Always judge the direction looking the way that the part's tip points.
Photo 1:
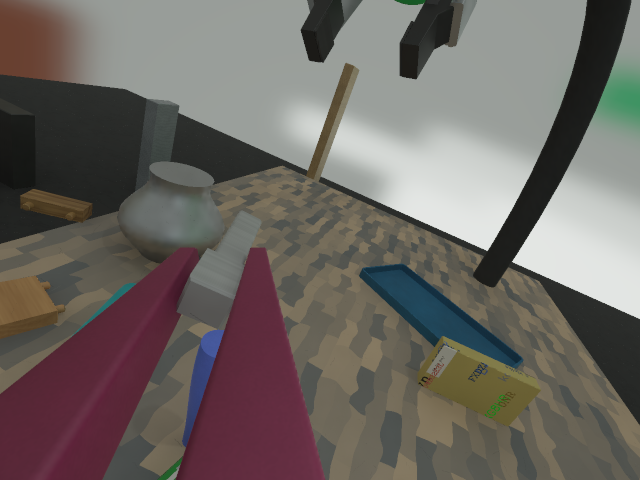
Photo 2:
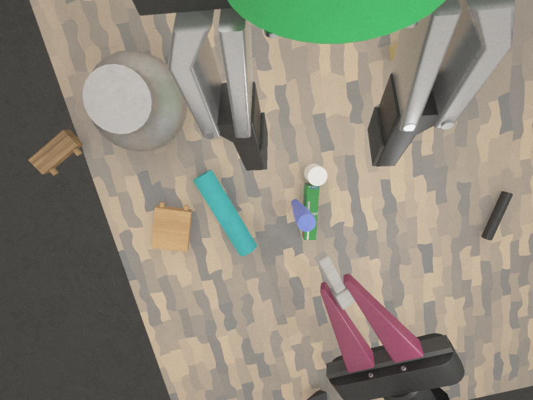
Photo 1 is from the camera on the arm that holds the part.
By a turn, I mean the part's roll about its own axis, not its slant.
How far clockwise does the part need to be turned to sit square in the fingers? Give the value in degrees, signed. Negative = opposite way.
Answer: -28.3
